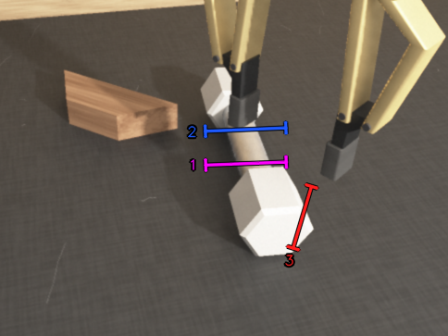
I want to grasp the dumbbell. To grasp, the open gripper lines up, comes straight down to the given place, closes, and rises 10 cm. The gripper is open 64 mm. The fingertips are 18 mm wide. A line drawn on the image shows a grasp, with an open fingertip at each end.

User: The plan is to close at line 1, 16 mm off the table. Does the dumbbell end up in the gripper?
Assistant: Yes
